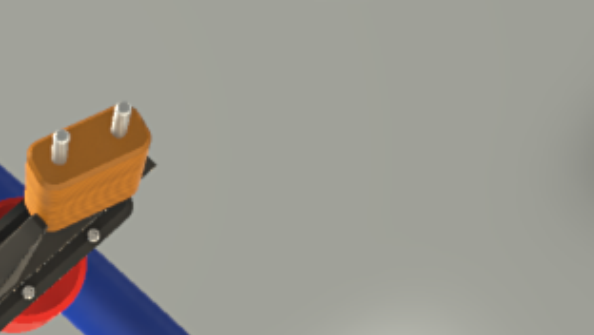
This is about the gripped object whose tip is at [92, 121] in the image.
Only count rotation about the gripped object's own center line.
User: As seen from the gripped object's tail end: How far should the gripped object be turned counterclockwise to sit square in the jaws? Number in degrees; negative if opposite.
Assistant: -16.3

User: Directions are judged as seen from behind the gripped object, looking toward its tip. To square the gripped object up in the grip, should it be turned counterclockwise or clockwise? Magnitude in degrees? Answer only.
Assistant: 16.3° clockwise

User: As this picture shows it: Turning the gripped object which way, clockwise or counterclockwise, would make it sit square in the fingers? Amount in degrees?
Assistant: 16.3° counterclockwise

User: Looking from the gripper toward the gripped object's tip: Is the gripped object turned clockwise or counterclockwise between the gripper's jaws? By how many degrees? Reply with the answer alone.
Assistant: 16.3° counterclockwise
